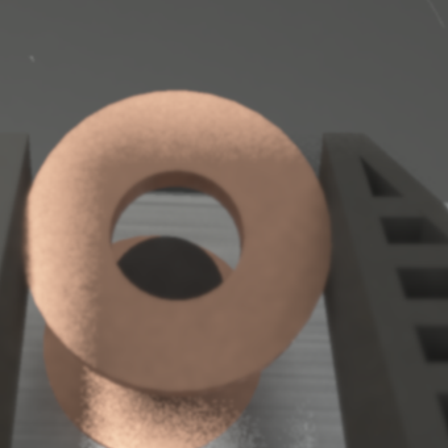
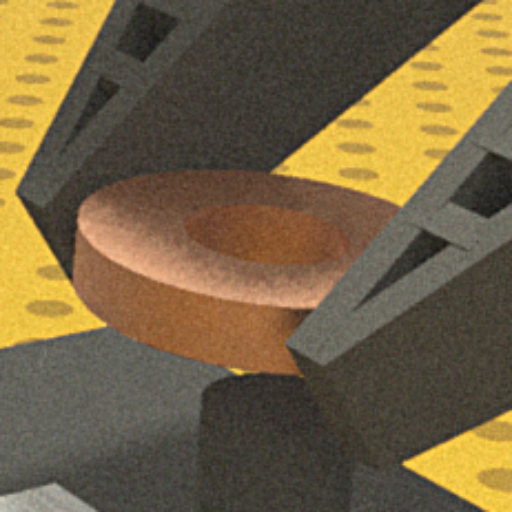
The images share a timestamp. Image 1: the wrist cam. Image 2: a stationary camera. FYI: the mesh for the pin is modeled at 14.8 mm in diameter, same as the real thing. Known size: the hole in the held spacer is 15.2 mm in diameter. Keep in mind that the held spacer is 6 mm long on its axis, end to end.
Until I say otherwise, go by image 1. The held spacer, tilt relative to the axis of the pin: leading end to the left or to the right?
right

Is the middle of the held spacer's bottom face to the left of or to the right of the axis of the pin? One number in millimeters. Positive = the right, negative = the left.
0.5

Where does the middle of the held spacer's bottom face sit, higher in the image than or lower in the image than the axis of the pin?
higher
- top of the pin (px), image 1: [166, 292]
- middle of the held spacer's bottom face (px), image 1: [175, 247]
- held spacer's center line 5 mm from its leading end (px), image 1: [176, 237]
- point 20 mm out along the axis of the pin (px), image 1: [176, 253]
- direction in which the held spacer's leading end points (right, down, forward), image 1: [0.00, 0.32, 0.95]
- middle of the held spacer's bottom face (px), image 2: [259, 298]
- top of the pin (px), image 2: [279, 402]
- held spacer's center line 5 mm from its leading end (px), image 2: [265, 248]
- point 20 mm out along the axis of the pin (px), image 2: [295, 201]
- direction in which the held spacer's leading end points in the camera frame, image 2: [-0.07, 0.95, 0.29]
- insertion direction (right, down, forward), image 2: [-0.04, 0.96, 0.26]
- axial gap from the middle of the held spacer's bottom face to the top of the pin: 10.9 mm
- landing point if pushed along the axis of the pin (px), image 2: [251, 407]
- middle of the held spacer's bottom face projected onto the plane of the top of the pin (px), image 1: [170, 269]
